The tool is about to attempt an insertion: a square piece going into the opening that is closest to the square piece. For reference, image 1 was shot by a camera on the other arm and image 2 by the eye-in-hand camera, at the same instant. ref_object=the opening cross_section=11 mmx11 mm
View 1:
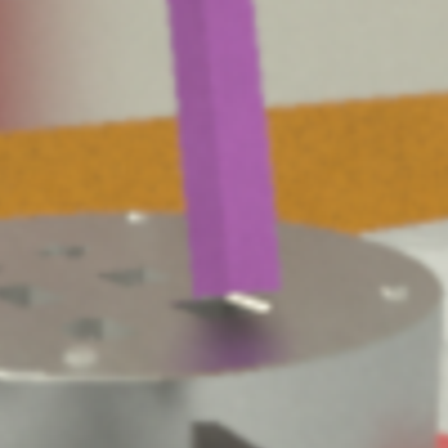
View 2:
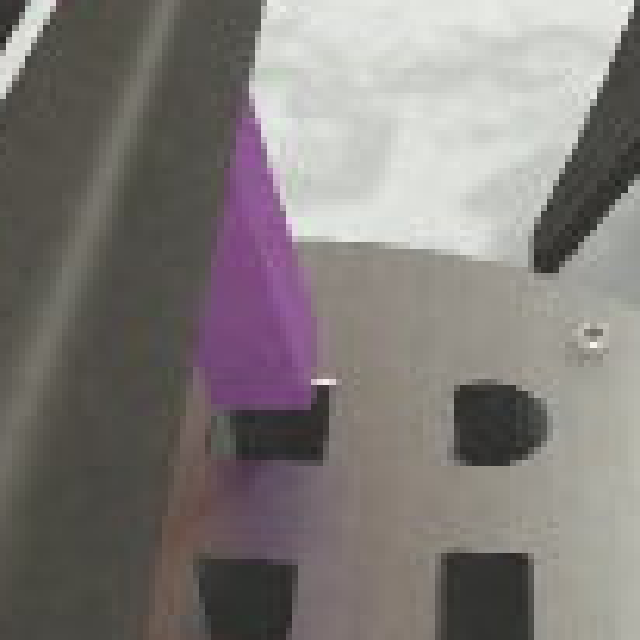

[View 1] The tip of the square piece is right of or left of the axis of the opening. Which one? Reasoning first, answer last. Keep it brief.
Lower end at (237, 293), opening at (217, 306)
Gap along the axis ≈ 2.8 mm
Pushed straight in, it lands at (237, 311)
Its miss has a component of 19.8 px right
Scale that way ≈ 6.49 px/mm
Offset = 19.8 / 6.49 = 3.1 mm
Answer: Right
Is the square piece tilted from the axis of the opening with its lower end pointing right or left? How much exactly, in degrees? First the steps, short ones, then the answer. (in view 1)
Lower end at (237, 293)
30 mm back along its center line: (219, 98)
If it were straight, that would be at (237, 97)
The difference has a component of 18.4 px left
At about 6.62 px/mm, that's 18.4 / 6.62 = 2.8 mm
Its top leans asin(2.8 / 30) = 5° that way, so its lower end points right
Answer: Right, 5°
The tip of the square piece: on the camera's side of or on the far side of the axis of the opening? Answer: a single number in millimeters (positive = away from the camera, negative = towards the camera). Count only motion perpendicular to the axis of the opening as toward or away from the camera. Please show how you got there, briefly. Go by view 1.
View 1: lower end at (237, 293), opening at (217, 306)
View 2: lower end at (267, 368), opening at (271, 418)
Let g be the gap along the axis, d the offset away from view 1's camera, and s the offset to the right in view 1
s ≈ 3.1 mm
In view 1 it looks 1.9 mm out along the axis: 0.97 g + 0.26 d = 1.9
In view 2 it looks 0.3 mm across the axis (right is positive): -0.76 d - 0.65 s = 0.3
Solving: g = 2.8 mm, d = -3.0 mm
Answer: -3.0
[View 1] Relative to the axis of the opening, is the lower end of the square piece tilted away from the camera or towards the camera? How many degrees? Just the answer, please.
Towards, 14°
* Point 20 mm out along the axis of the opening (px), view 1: (217, 178)
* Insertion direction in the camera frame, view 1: [0.01, 0.98, 0.22]
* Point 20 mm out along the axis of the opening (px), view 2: (251, 263)
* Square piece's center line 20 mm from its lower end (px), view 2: (225, 249)
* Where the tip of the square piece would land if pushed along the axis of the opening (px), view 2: (270, 388)
